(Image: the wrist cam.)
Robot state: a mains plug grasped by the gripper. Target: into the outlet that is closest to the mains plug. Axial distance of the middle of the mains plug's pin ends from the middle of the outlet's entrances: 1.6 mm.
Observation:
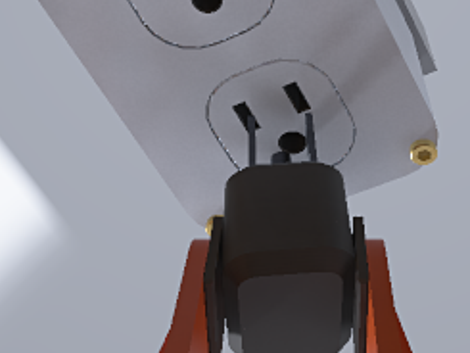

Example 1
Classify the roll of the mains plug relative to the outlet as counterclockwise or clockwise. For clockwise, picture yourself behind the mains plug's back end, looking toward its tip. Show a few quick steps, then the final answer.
Across its tip, its midline runs from (249, 141) to (311, 137)
Matched to the outlet, that would run from (252, 150) to (308, 128)
So it's rolled about 25° clockwise
=> clockwise
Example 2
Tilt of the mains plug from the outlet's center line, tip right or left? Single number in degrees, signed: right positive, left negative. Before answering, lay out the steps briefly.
Tip at (280, 139)
30 mm back along its center line: (287, 264)
If it were straight, that would be at (274, 249)
The difference has a component of 14.0 px right
At about 5.31 px/mm, that's 14.0 / 5.31 = 2.6 mm
Its back end leans asin(2.6 / 30) = 5° that way, so its tip points left
=> -5
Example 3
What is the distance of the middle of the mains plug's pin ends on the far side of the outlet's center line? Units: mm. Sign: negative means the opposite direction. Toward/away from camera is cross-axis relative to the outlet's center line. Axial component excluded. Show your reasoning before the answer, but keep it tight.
Tip at (280, 139), outlet at (281, 124)
Gap along the axis ≈ 1.6 mm
Pushed straight in, it lands at (280, 134)
Its miss has a component of 10.1 px away from the camera
Scale that way ≈ 3.53 px/mm
Offset = 10.1 / 3.53 = 2.9 mm
=> 2.9
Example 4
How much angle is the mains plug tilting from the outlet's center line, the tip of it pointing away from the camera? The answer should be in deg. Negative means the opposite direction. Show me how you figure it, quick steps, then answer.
If it were straight, the mains plug would be seen about 41° from end-on
It's seen about 49° from end-on
Its back end leans 49 - 41 = 8° away from the camera, so its tip points towards the camera
=> -8
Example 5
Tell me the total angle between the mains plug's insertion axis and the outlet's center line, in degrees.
9°
